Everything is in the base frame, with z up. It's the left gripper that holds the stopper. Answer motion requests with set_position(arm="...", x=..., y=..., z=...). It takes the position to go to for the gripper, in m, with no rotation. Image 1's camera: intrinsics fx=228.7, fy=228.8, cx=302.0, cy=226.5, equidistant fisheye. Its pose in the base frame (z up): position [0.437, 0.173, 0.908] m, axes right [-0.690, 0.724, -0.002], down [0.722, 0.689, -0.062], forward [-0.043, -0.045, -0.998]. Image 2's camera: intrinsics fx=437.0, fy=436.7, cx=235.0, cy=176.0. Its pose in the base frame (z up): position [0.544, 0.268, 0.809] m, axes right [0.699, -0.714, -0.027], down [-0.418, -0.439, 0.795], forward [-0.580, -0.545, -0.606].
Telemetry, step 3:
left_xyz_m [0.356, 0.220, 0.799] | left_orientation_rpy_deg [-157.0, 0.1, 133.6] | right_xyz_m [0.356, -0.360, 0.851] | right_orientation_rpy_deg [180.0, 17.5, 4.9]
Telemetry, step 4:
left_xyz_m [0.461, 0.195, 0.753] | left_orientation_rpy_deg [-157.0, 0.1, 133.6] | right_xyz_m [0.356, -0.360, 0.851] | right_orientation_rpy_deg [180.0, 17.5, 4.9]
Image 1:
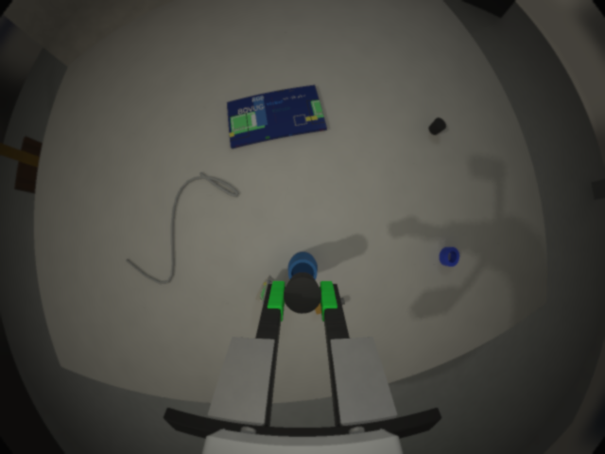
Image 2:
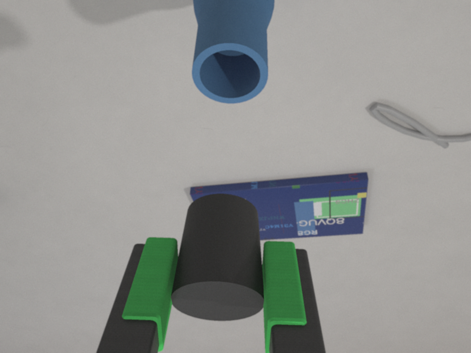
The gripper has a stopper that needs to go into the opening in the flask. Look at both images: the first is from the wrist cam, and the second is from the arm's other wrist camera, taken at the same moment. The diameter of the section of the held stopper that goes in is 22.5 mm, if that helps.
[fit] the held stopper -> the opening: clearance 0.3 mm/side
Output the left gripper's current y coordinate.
0.195 m

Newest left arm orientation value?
[-157.0, 0.1, 133.6]

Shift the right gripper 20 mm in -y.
set_position(arm="right", x=0.356, y=-0.380, z=0.851)
